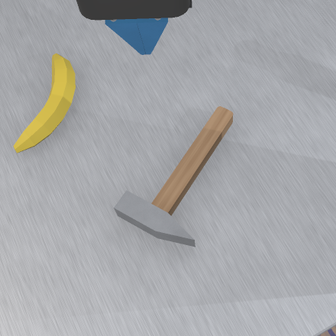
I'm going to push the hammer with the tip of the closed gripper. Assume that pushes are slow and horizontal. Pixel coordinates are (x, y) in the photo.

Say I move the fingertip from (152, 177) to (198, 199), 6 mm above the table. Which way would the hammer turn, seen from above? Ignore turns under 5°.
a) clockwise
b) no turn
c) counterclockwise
a
